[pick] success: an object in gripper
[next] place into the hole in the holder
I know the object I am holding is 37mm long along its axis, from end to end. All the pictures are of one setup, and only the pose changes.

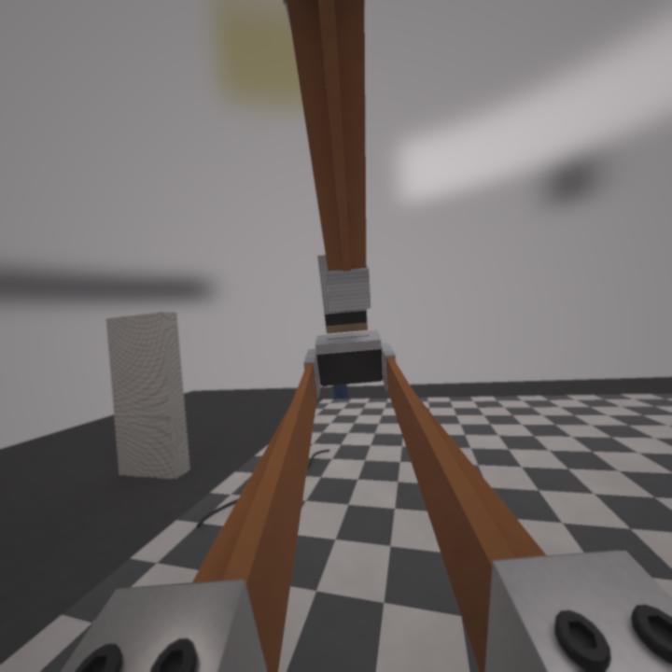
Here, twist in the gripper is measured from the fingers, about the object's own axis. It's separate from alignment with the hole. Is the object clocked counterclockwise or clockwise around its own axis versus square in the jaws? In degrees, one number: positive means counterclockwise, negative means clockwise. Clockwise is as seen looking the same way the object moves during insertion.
0
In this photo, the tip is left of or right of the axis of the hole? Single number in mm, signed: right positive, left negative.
0
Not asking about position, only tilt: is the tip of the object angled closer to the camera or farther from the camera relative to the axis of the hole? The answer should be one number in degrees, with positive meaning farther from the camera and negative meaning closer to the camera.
0
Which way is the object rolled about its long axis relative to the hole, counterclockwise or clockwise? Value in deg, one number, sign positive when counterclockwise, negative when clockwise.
0
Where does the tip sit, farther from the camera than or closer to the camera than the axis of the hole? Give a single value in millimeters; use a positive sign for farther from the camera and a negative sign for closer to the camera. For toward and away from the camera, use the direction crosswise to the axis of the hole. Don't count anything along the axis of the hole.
0

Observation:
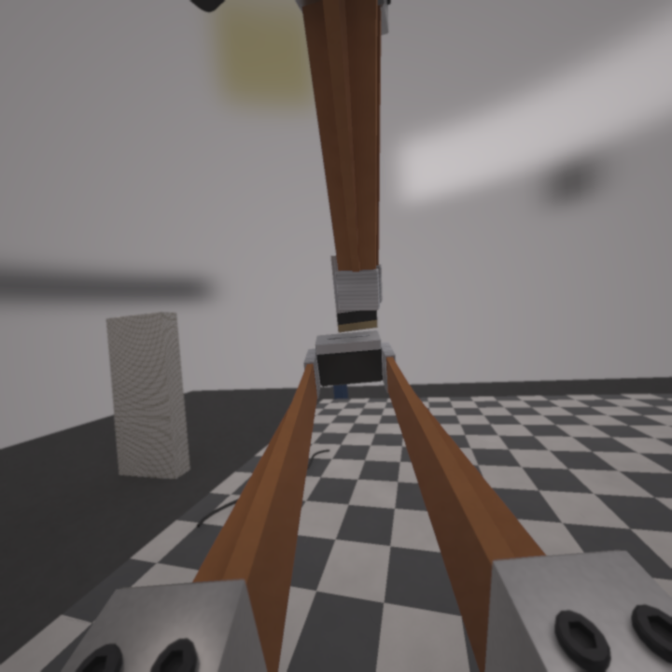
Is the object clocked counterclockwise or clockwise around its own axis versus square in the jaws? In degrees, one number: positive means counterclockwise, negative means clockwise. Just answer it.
22
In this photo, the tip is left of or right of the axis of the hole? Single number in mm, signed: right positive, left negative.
5
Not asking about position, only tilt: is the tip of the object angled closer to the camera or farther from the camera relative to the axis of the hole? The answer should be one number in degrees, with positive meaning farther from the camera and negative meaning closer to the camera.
-2
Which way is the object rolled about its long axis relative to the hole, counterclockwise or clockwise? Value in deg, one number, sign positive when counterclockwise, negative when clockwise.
7
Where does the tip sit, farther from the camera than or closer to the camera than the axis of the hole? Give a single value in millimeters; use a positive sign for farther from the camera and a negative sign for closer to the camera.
4
